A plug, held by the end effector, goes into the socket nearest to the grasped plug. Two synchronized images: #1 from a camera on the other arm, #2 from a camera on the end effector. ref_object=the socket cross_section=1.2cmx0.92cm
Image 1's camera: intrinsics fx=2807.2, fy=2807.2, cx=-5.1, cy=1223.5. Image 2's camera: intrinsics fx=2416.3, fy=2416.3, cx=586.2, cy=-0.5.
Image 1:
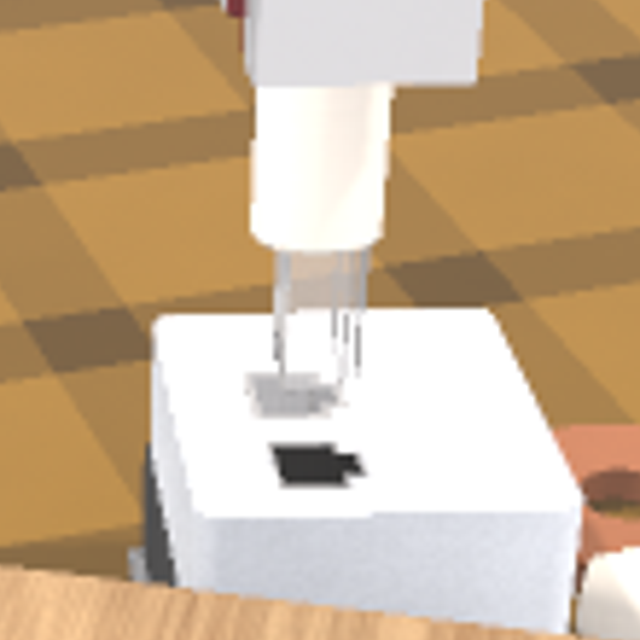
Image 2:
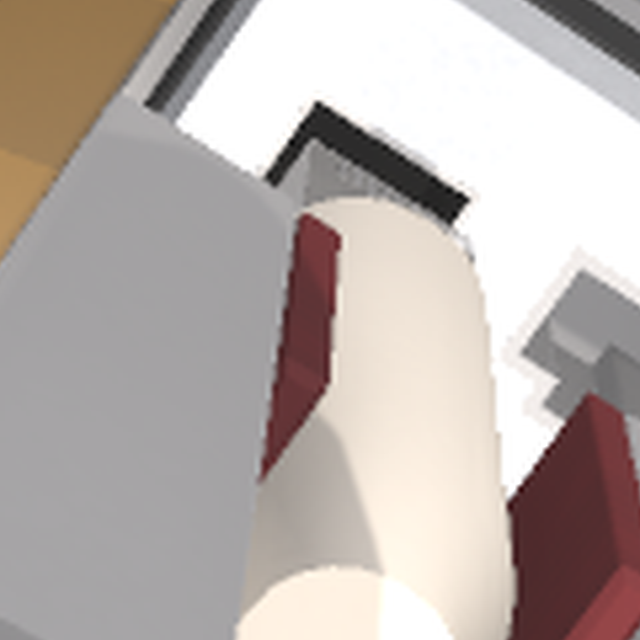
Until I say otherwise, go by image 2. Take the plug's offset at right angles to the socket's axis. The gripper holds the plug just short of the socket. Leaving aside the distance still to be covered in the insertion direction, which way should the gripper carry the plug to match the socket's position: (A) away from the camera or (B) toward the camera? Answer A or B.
A
